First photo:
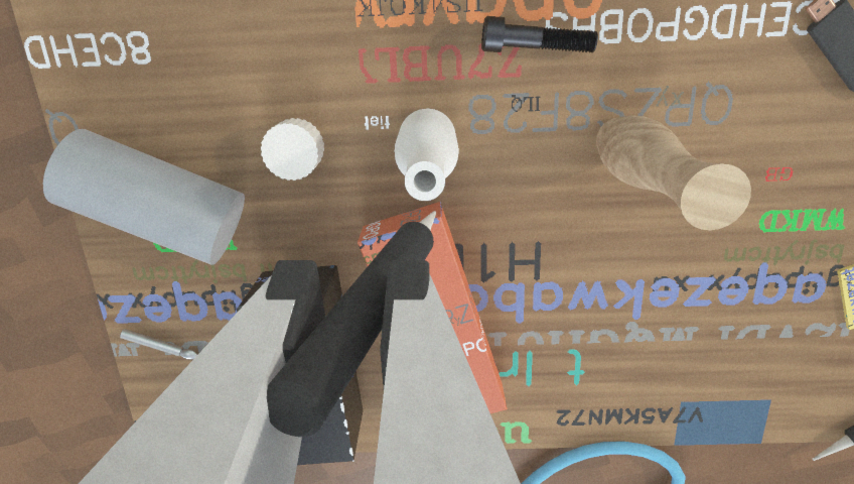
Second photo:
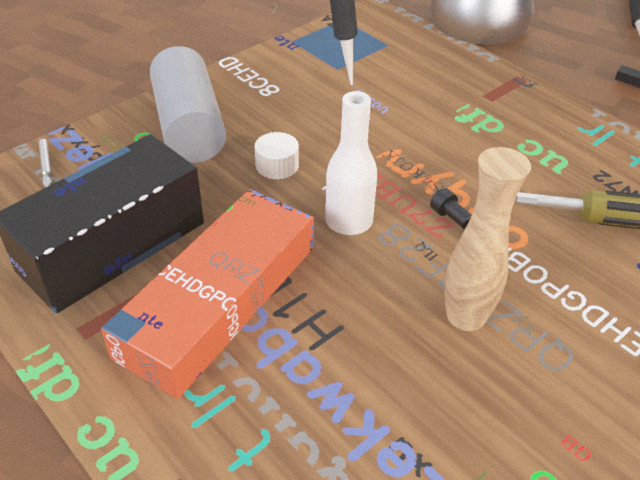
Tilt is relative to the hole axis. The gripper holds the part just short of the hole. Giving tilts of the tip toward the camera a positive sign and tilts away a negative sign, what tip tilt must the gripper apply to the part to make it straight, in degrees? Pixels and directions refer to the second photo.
-9°
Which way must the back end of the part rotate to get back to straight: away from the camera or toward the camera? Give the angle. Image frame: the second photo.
Toward the camera, 9°
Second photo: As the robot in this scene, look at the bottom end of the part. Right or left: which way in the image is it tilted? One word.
right
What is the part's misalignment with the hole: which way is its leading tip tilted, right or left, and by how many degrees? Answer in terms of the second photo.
Right, 9 degrees
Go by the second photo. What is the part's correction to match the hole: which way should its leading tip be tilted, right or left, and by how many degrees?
Left, 9 degrees
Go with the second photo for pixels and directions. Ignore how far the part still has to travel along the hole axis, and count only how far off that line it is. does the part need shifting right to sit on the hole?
yes
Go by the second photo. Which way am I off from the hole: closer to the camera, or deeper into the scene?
Closer to the camera.
